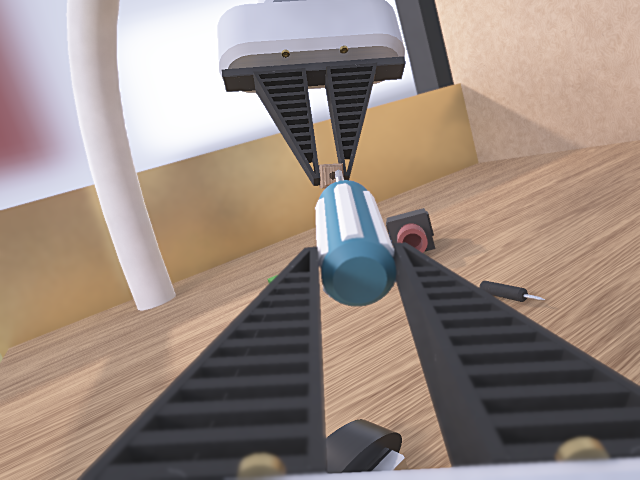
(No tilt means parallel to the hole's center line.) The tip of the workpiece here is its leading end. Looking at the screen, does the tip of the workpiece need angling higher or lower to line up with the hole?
Lower
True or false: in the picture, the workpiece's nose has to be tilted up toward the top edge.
False
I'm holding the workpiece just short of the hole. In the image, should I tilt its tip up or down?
Down
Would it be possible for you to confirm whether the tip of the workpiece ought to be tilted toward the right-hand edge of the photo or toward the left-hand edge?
It ought to be tilted toward the left-hand edge.
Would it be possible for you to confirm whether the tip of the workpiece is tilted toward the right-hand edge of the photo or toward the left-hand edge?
It is tilted toward the right-hand edge.
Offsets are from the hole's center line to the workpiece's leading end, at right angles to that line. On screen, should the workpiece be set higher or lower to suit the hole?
lower
